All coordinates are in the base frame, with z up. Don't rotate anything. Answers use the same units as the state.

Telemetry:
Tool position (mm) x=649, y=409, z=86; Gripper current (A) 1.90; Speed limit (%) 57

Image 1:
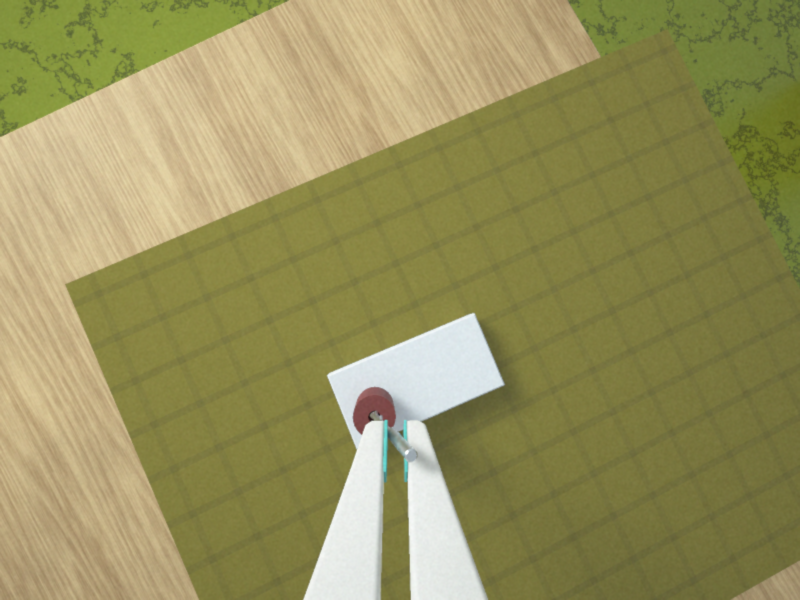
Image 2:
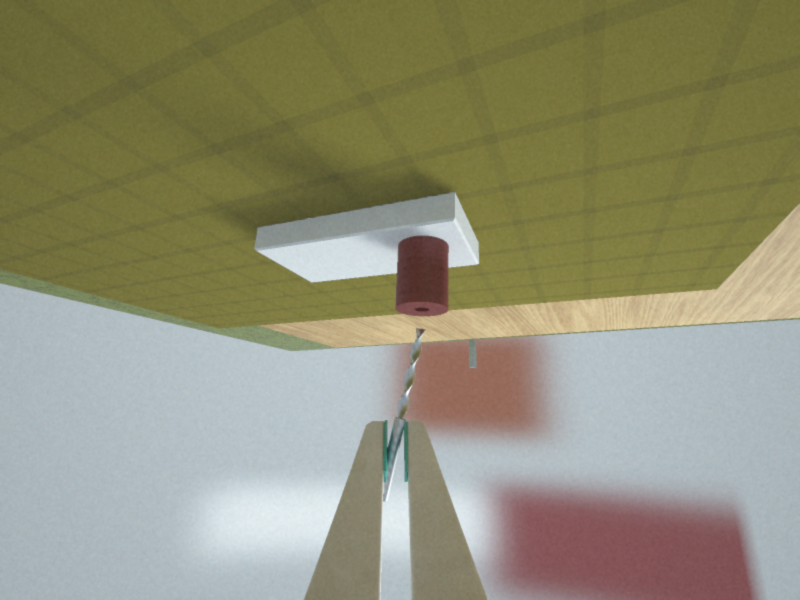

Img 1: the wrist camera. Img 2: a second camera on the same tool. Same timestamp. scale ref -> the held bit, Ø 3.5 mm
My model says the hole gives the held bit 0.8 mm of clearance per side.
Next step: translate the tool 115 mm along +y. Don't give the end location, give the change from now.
x=0, y=115, z=0
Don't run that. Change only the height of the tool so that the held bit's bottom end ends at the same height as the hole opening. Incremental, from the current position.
x=0, y=0, z=-6
